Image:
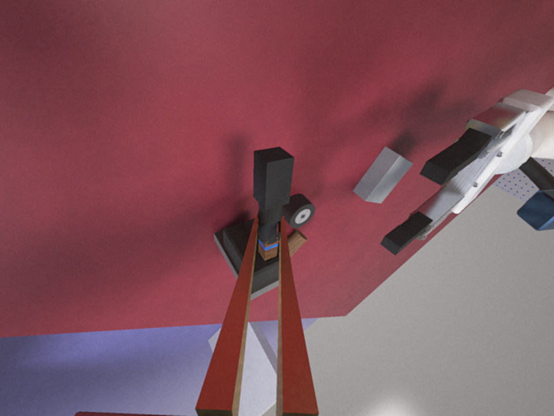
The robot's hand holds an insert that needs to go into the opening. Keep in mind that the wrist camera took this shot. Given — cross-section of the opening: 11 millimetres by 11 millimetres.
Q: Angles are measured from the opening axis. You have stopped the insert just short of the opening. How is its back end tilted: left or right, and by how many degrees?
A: Left, 4°
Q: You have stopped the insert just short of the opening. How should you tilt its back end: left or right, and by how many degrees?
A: Right, 4°
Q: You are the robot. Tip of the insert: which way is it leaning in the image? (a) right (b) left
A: a
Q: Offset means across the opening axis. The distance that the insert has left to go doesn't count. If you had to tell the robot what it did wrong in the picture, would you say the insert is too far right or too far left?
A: I'd say it's too far left.
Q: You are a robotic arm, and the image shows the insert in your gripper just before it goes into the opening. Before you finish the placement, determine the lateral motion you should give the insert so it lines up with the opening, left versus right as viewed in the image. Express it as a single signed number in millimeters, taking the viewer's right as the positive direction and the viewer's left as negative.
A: +1.2 mm
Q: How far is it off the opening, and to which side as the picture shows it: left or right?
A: 1.2 mm to the left
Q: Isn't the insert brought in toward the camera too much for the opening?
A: Yes
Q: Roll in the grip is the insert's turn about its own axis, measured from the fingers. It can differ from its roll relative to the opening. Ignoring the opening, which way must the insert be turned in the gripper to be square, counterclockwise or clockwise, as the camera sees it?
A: It must be turned clockwise in the gripper.
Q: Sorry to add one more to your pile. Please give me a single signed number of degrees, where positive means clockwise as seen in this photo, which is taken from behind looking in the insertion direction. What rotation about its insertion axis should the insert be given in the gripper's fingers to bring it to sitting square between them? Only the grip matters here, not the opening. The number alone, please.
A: 31
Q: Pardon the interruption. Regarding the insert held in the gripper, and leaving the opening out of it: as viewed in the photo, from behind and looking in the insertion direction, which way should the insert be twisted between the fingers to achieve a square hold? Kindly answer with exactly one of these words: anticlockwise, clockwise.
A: clockwise
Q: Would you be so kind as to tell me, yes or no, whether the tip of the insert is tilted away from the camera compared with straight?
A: No
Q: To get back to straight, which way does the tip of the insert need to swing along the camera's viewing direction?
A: Away from the camera
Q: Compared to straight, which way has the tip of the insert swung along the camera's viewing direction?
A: Toward the camera
